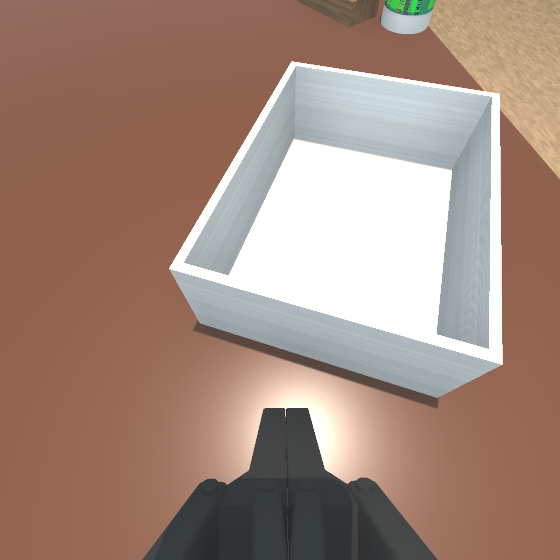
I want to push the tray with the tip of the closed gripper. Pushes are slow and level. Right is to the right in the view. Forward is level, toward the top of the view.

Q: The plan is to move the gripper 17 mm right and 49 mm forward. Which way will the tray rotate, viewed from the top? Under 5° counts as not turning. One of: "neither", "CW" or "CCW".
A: neither

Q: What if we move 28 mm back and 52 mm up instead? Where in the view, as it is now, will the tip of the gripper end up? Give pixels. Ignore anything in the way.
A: (287, 541)
